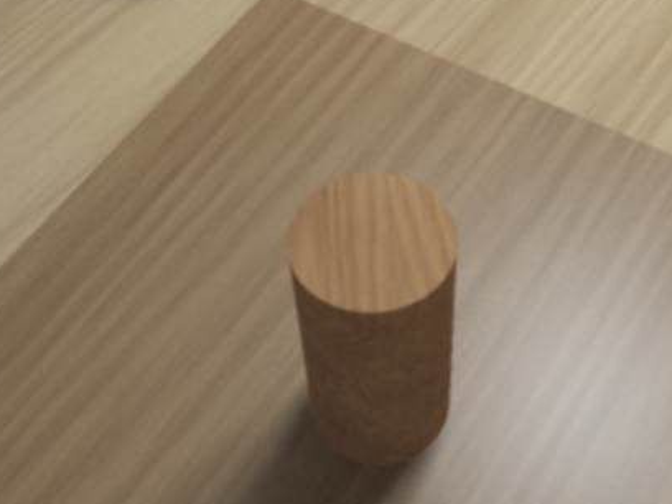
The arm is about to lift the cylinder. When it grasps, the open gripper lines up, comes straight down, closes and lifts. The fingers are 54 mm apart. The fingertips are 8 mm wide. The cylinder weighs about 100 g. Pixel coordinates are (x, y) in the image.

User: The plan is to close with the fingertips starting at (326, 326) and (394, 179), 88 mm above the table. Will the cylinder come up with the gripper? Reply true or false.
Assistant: true
